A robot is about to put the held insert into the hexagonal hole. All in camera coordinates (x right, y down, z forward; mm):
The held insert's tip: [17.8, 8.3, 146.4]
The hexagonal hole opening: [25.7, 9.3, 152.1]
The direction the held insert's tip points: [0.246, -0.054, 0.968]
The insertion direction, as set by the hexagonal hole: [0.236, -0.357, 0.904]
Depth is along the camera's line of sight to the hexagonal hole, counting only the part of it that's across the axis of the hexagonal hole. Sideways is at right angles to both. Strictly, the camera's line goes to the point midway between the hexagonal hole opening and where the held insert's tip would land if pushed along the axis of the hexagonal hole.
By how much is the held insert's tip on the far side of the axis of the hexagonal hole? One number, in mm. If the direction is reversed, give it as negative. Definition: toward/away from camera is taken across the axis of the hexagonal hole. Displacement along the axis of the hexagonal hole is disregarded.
-1.9

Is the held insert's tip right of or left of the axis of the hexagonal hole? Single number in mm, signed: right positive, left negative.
-6.9

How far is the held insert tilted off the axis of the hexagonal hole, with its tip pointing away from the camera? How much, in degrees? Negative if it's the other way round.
17

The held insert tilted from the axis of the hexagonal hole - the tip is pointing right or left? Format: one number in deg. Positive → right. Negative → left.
4
